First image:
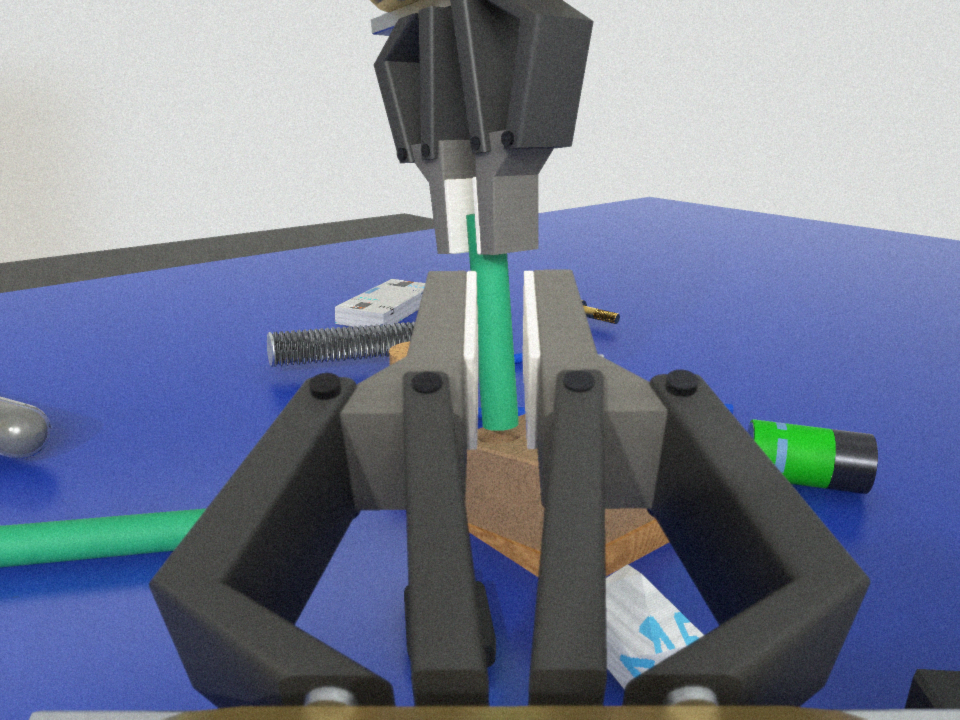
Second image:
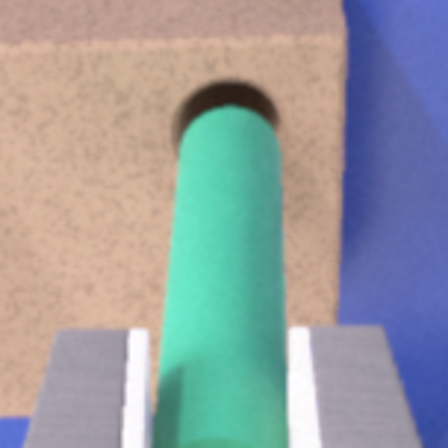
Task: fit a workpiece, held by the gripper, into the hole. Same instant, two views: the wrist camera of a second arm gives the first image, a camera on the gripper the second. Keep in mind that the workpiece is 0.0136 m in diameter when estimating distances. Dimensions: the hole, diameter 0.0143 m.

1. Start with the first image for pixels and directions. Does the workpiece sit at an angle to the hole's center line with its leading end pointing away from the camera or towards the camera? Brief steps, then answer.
If it were straight, the workpiece would be seen about 74° from end-on
It's seen about 71° from end-on
Its back end leans 74 - 71 = 3° towards the camera, so its leading end points away from the camera
Final answer: away

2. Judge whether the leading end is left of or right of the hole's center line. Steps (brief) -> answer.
Leading end at [500, 424], hole at [499, 436]
Gap along the axis ≈ 4.4 mm
Pushed straight in, it lands at [501, 436]
Its miss has a component of 2.5 px right
Scale that way ≈ 2.66 px/mm
Offset = 2.5 / 2.66 = 0.9 mm
Final answer: right
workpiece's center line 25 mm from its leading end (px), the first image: [495, 360]
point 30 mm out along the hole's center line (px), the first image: [493, 358]
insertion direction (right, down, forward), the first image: [0.07, 0.98, 0.20]
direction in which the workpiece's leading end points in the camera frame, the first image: [0.08, 0.97, 0.24]
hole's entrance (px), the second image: [229, 133]
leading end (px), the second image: [230, 156]
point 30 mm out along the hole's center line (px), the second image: [233, 239]
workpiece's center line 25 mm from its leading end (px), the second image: [227, 240]
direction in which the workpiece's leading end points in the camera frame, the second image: [0.04, -0.58, 0.81]
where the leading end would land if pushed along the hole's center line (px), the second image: [229, 142]
